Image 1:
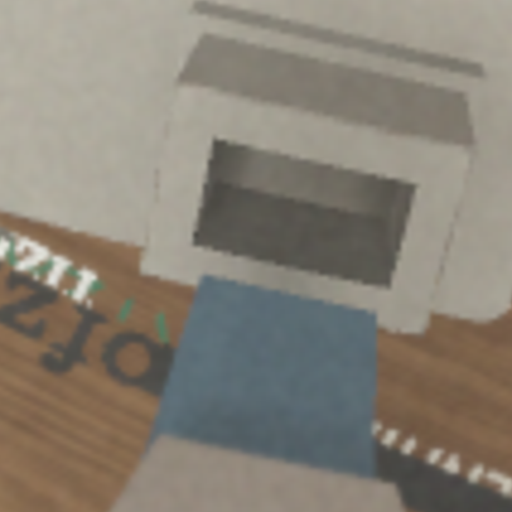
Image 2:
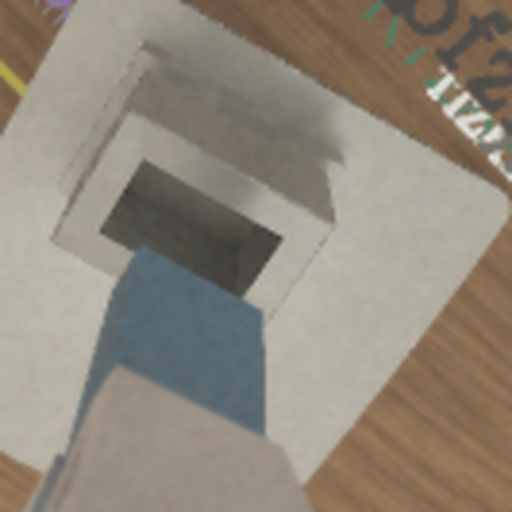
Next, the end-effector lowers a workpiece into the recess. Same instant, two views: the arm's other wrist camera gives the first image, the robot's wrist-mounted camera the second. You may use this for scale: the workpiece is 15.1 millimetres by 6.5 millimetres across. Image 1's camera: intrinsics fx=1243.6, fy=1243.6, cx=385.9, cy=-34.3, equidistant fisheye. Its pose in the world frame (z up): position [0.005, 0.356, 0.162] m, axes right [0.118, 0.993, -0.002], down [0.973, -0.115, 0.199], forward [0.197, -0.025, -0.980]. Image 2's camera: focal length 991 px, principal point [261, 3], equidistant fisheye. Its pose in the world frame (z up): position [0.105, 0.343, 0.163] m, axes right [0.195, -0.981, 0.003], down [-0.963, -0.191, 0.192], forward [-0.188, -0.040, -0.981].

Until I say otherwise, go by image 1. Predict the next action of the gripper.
It's lined up and straight, so guide it straight in.
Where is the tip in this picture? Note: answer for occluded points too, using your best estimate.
[283, 321]
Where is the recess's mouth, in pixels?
[302, 215]
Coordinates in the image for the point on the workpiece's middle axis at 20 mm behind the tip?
[260, 450]
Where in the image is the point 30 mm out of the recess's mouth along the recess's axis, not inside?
[278, 364]
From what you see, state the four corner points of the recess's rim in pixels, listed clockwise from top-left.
[213, 137], [417, 184], [389, 289], [191, 245]
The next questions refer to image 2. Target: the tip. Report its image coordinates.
[188, 297]
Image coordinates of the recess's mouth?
[190, 235]
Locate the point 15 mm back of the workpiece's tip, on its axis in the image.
[178, 369]
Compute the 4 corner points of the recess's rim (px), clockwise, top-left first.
[143, 158], [284, 237], [236, 308], [97, 232]
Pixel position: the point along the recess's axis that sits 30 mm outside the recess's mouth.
[171, 359]
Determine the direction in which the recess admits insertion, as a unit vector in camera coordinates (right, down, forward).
[0.00, -0.19, 0.98]
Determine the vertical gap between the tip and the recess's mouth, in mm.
19.4 mm
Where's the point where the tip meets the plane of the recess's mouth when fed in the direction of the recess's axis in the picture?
[198, 225]
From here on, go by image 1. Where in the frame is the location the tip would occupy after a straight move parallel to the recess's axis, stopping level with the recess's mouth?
[298, 231]
